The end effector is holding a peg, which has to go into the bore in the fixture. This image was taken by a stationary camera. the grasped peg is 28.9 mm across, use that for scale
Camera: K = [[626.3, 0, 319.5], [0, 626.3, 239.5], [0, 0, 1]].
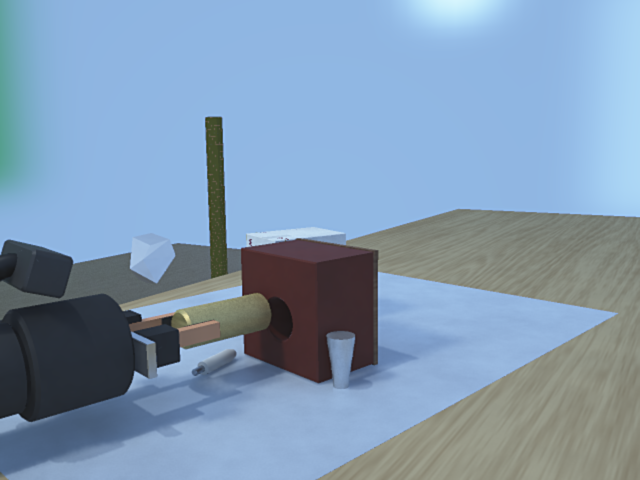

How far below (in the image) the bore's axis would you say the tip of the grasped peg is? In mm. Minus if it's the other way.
-9.6
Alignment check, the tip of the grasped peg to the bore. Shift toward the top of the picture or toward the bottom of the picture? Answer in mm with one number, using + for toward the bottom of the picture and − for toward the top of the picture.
9.6
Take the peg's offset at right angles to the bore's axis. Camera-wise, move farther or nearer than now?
Nearer
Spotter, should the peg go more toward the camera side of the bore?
Yes
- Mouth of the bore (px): (277, 319)
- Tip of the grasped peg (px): (261, 310)
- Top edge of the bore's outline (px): (272, 298)
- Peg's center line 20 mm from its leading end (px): (240, 315)
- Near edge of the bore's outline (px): (290, 316)
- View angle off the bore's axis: 53°
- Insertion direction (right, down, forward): [0.73, -0.11, 0.67]
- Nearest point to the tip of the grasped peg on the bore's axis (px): (270, 321)
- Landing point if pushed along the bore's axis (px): (268, 309)
